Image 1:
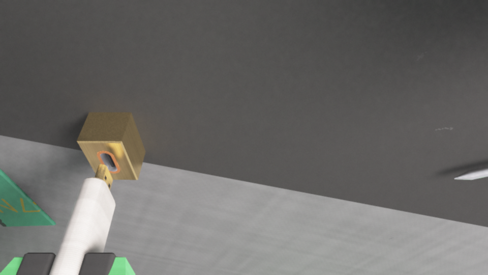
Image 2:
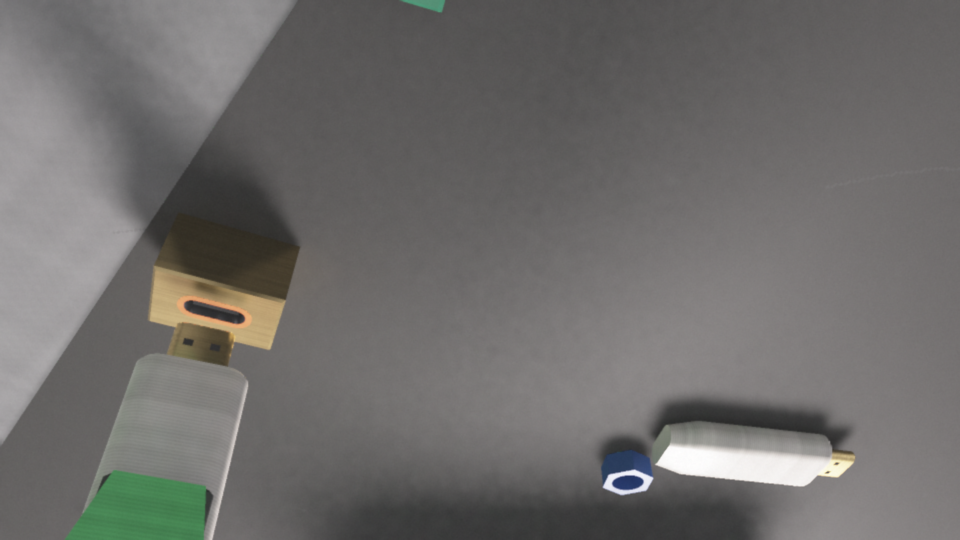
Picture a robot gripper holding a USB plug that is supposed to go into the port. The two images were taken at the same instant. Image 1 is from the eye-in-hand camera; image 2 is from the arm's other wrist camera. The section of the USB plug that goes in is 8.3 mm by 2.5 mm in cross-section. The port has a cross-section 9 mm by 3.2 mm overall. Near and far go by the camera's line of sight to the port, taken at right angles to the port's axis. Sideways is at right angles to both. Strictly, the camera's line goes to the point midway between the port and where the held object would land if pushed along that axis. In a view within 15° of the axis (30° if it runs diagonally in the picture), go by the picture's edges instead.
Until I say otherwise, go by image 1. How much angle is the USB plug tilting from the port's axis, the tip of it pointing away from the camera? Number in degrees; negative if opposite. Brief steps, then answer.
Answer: Tip at [105, 172]
20 mm back along its center line: [86, 235]
If it were straight, that would be at [83, 237]
The difference has a component of 2.2 px toward the camera
At about 1.67 px/mm, that's 2.2 / 1.67 = 1.3 mm
Its back end leans asin(1.3 / 20) = 4° that way, so its tip points away from the camera
Final answer: 4
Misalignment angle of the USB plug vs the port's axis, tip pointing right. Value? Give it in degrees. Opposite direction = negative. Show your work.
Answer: Tip at [105, 172]
20 mm back along its center line: [86, 235]
If it were straight, that would be at [83, 237]
The difference has a component of 2.3 px right
At about 4.18 px/mm, that's 2.3 / 4.18 = 0.6 mm
Its back end leans asin(0.6 / 20) = 2° that way, so its tip points left
Final answer: -2
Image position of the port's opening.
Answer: [108, 162]
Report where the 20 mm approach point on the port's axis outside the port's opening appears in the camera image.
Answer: [87, 224]
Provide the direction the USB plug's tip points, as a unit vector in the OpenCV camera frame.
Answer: [-0.02, -0.72, 0.69]
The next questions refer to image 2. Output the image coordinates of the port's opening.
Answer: [214, 312]
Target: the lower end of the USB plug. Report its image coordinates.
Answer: [206, 330]
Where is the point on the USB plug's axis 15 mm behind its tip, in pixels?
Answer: [179, 423]
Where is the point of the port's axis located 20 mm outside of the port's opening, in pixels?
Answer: [172, 429]
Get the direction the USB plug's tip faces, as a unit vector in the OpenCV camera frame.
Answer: [-0.01, -0.76, 0.65]
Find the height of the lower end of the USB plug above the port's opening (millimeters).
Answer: 3.5 mm
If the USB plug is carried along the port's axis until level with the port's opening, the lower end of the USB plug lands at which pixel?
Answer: [213, 311]
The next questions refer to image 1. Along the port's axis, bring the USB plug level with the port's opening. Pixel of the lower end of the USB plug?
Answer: [109, 163]
